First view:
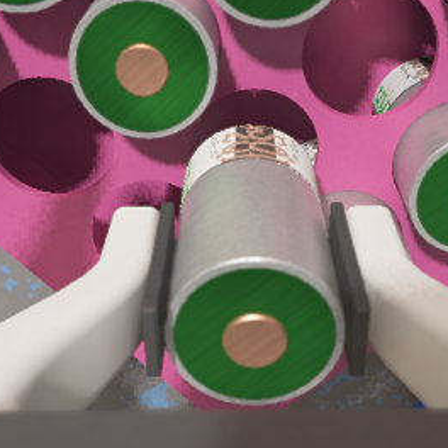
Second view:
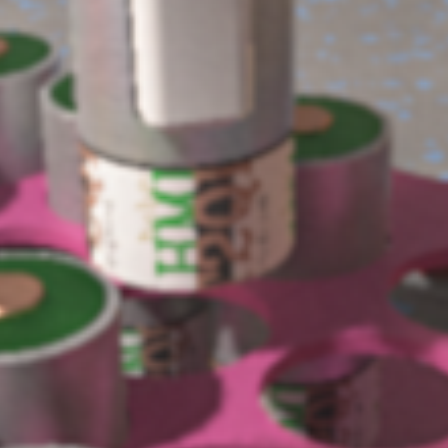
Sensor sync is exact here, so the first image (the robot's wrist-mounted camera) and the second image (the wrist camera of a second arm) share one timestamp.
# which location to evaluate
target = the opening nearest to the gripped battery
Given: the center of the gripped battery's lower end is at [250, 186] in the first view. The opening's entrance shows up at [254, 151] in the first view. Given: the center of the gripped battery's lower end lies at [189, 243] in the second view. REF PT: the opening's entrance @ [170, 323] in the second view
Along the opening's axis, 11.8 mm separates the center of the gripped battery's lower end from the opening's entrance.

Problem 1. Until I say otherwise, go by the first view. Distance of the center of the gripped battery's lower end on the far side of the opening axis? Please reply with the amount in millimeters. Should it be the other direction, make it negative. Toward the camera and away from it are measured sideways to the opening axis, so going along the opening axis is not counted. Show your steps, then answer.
The first view: leading end at [250, 186], opening at [254, 151]
The second view: leading end at [189, 243], opening at [170, 323]
Let g be the gap along the axis, d the offset away from the first view's camera, and s the offset to the right in the first view
s ≈ -1.2 mm
In the first view it looks 6.9 mm out along the axis: 0.39 g + 0.92 d + 0.01 s = 6.9
In the second view it looks 10.0 mm out along the axis: 0.87 g + 0.11 d + 0.48 s = 10.0
Solving: g = 11.8 mm, d = 2.5 mm
Answer: 2.5
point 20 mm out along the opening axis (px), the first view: [256, 193]
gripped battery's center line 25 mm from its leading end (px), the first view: [252, 249]
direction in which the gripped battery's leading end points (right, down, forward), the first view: [-0.01, -0.52, 0.85]
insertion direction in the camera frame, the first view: [-0.01, -0.52, 0.85]
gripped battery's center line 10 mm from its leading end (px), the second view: [186, 170]
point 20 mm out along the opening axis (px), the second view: [165, 182]
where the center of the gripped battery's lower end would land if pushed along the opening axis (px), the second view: [191, 324]
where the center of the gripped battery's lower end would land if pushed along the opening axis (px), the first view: [249, 162]
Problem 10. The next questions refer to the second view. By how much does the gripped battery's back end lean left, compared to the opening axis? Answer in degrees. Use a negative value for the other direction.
0
